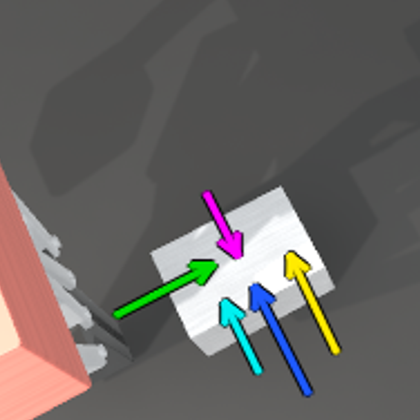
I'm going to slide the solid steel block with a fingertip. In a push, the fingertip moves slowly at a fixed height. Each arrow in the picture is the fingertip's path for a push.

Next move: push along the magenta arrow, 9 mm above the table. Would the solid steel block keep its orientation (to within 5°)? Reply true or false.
true
